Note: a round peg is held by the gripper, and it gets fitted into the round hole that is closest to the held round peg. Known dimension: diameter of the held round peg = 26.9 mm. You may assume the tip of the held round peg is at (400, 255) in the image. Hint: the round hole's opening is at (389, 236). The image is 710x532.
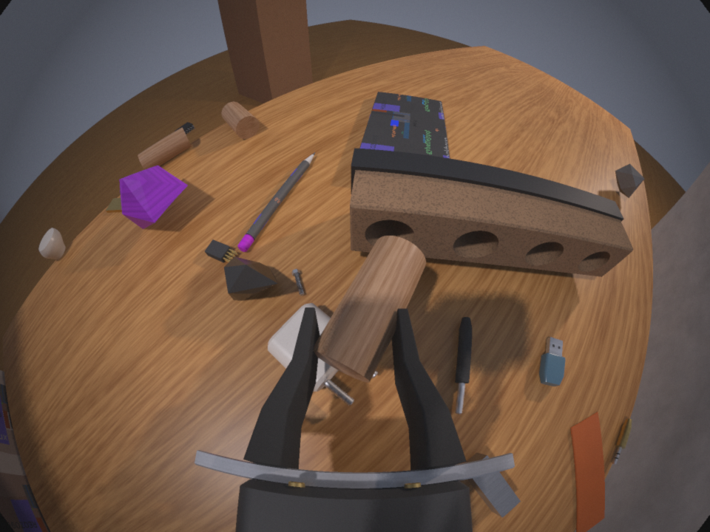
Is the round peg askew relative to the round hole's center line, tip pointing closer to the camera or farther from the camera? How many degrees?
farther, 3°
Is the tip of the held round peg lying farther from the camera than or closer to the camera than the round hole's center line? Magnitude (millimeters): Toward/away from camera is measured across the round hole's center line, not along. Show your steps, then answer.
Tip at (400, 255), round hole at (389, 236)
Gap along the axis ≈ 16.5 mm
Pushed straight in, it lands at (400, 228)
Its miss has a component of 7.6 px closer to the camera
Scale that way ≈ 1.14 px/mm
Offset = 7.6 / 1.14 = 6.7 mm
Answer: closer, 6.7 mm
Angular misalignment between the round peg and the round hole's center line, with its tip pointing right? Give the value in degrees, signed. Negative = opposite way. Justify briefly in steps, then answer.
Tip at (400, 255)
50 mm back along its center line: (352, 344)
If it were straight, that would be at (396, 357)
The difference has a component of 44.3 px left
At about 2.42 px/mm, that's 44.3 / 2.42 = 18.3 mm
Its rear end leans asin(18.3 / 50) = 21° that way, so its tip points right
Answer: +21
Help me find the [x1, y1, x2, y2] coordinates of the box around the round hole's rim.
[364, 219, 414, 249]
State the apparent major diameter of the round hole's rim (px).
50 px
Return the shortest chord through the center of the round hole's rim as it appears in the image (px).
30 px
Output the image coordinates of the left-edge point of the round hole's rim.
(364, 235)
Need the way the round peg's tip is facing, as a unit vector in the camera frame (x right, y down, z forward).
[0.46, -0.76, 0.46]
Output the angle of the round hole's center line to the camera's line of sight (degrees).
53°
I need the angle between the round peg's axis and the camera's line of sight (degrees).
56°
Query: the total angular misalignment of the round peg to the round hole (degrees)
22°
